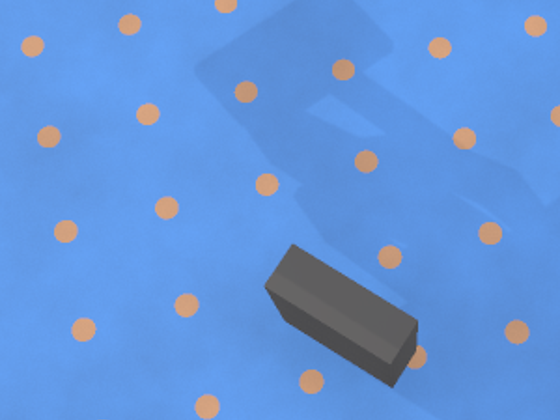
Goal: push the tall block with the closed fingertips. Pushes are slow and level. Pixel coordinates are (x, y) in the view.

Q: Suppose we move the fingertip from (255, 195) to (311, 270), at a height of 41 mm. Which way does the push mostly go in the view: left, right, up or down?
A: down

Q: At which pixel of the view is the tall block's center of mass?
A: (345, 320)

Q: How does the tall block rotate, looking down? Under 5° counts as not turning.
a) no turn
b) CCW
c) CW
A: a
